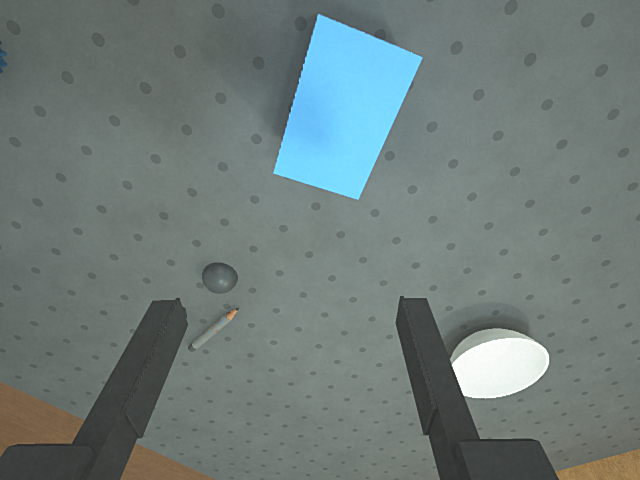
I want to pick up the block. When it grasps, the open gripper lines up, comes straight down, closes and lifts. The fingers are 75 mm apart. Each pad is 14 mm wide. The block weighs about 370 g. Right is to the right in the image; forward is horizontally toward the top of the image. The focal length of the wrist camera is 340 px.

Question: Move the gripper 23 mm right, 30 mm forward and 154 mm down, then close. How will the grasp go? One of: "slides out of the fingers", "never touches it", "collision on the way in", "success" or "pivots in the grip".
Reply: success
